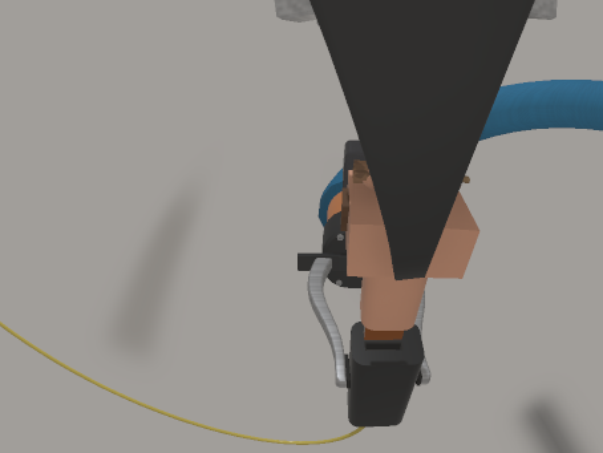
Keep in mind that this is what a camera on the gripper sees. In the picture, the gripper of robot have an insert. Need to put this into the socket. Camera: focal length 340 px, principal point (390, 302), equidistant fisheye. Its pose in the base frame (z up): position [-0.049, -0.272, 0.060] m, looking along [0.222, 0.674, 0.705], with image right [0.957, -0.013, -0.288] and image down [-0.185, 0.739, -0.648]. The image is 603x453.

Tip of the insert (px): (382, 336)
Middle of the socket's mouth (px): (384, 345)
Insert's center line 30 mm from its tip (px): (392, 282)
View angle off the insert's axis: 37.0°
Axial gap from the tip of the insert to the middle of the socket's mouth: 10.3 mm
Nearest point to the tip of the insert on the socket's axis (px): (387, 330)
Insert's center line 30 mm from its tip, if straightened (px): (392, 279)
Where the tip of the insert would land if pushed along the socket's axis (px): (379, 351)
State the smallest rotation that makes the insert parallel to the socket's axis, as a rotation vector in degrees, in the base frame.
[-3, 0, 1]
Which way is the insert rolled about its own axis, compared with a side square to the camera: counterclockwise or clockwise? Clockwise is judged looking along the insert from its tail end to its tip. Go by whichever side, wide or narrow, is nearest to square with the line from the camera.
Counterclockwise
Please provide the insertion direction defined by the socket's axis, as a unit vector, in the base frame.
[-0.09, 0.99, 0.07]
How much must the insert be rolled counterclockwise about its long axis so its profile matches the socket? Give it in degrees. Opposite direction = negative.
-0.6
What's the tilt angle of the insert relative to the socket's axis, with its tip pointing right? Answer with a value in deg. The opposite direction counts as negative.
-0.6
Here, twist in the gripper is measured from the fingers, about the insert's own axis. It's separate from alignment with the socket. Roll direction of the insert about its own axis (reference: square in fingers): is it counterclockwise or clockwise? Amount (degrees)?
0.0°
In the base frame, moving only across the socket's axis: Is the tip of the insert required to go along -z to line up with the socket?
No
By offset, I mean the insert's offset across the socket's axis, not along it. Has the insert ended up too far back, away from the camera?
No
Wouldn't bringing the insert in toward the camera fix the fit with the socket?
No
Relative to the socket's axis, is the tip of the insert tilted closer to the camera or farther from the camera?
Farther
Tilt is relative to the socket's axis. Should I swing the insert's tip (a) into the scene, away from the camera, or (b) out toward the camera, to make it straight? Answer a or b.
b
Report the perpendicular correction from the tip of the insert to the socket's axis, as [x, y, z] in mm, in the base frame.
[2.6, 0.0, 2.8]
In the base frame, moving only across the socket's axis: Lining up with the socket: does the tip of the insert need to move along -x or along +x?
+x
